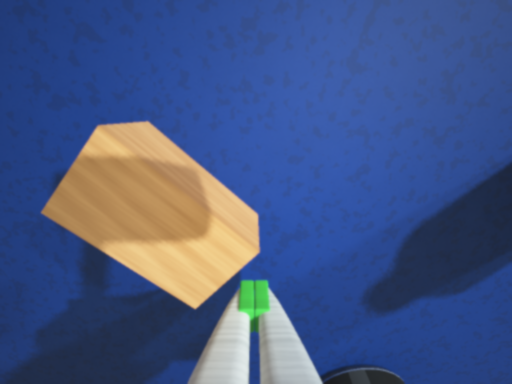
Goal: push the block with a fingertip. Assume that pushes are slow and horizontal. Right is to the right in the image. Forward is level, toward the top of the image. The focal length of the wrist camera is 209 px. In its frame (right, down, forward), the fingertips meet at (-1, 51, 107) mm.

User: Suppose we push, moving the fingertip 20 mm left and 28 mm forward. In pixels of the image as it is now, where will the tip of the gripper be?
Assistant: (210, 244)

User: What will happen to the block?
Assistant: It slides, and turns counterclockwise by about 5° (seen from above).
